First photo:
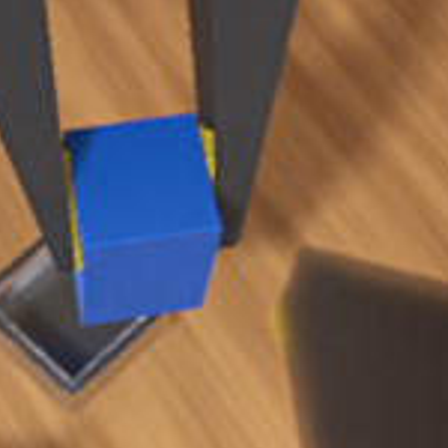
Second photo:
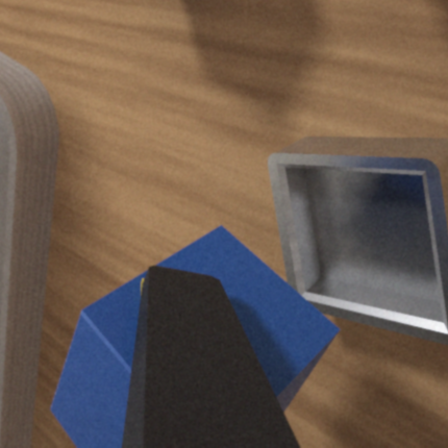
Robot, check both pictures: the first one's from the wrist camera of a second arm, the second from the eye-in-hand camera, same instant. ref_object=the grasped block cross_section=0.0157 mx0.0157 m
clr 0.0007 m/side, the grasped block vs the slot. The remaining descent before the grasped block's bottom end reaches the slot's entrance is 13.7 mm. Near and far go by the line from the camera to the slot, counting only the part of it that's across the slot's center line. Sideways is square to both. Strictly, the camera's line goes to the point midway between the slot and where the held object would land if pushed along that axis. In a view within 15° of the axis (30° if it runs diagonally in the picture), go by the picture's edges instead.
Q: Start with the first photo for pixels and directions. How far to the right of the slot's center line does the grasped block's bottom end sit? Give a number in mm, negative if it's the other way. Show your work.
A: Leading end at (131, 264), slot at (72, 300)
Gap along the axis ≈ 13.7 mm
Pushed straight in, it lands at (127, 309)
Its miss has a component of 55.0 px to the right
Scale that way ≈ 6.93 px/mm
Offset = 55.0 / 6.93 = 7.9 mm
=> 7.9
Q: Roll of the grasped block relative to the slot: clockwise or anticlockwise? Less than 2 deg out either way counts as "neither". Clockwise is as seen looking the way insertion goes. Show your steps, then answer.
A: Across its leading end, its midline runs from (73, 272) to (190, 255)
Matched to the slot, that would run from (89, 301) to (172, 227)
So it's rolled about 35° clockwise
=> Clockwise
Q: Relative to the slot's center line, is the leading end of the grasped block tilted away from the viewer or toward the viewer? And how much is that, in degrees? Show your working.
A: Leading end at (131, 264)
20 mm back along its center line: (140, 181)
If it were straight, that would be at (140, 181)
The difference has a component of 0.1 px toward the viewer
At about 7.52 px/mm, that's 0.1 / 7.52 = 0.0 mm
Its back end leans asin(0.0 / 20) = 0° that way
=> 0 deg
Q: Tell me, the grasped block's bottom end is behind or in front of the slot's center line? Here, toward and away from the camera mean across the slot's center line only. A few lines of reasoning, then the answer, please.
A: The first photo: leading end at (131, 264), slot at (72, 300)
The second photo: leading end at (252, 319), slot at (355, 241)
Let g be the gap along the axis, d the offset away from the first photo's camera, and s the offset to the right in the first photo
s ≈ 7.9 mm
In the first photo it looks 4.8 mm out along the axis: 0.44 g + 0.9 d - 0.05 s = 4.8
In the second photo it looks 14.5 mm out along the axis: 0.58 g + 0.81 s = 14.5
Solving: g = 14.0 mm, d = -1.1 mm
=> In front
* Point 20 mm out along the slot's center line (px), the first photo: (72, 231)
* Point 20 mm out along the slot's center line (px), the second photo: (263, 321)
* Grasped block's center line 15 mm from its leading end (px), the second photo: (162, 395)
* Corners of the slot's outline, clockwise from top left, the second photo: (282, 168), (419, 176), (441, 326), (302, 294)
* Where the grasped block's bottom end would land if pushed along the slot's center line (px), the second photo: (312, 268)
